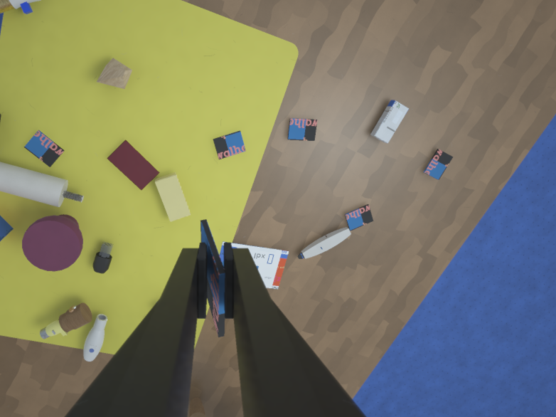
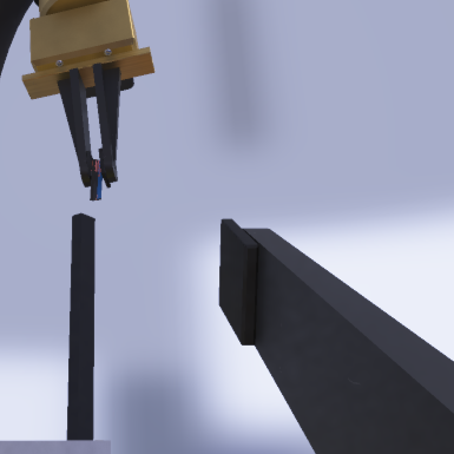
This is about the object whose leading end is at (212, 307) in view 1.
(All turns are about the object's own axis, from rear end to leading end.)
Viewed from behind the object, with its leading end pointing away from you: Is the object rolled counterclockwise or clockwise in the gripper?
Counterclockwise
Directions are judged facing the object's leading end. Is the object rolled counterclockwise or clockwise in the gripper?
Clockwise
